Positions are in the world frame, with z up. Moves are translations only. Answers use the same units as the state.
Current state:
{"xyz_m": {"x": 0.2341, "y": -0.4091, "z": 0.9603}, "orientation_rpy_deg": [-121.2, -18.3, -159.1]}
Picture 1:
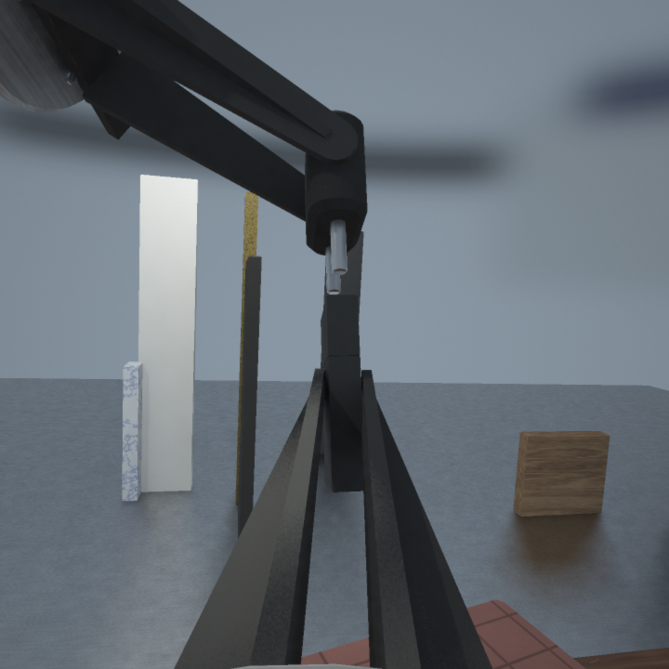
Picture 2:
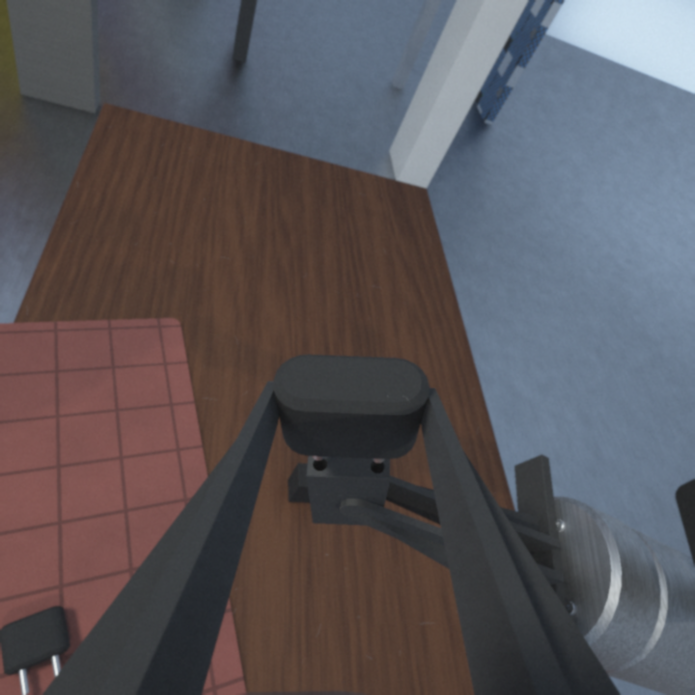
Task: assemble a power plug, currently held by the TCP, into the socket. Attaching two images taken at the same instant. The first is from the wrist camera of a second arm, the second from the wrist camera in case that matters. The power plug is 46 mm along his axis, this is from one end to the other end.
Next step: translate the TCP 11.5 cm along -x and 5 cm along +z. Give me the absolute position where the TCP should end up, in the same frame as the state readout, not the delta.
{"x": 0.1191, "y": -0.4091, "z": 1.0103}
